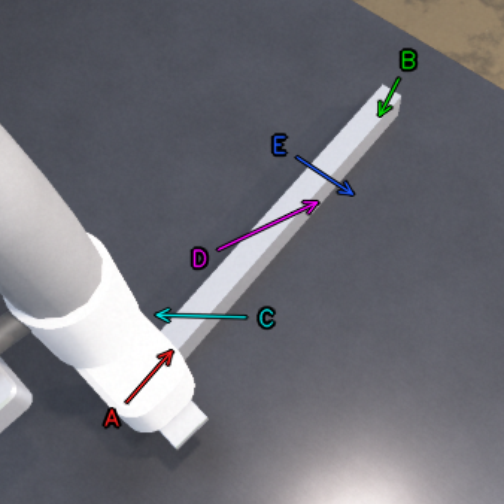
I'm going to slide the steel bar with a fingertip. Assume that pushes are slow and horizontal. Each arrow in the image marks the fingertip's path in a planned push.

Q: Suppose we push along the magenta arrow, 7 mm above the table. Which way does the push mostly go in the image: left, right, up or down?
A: right

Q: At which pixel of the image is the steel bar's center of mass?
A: [288, 215]

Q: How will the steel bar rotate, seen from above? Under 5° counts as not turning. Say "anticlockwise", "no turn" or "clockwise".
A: no turn
